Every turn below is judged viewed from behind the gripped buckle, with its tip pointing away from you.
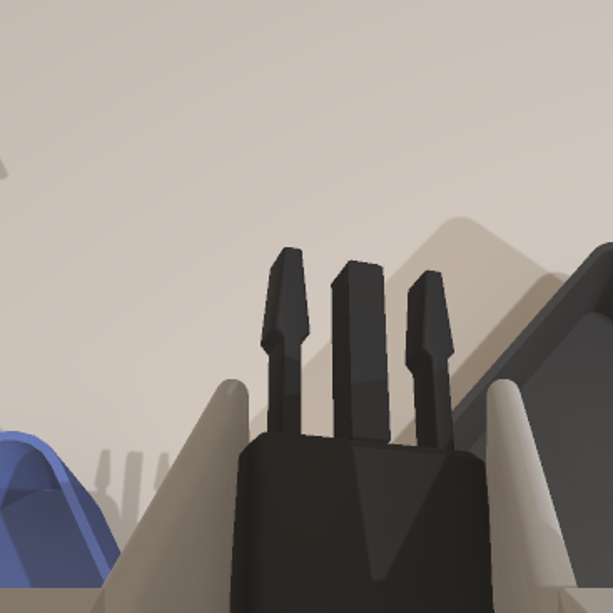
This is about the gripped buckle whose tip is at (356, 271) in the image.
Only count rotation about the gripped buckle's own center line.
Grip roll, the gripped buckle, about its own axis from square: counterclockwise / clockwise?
Clockwise
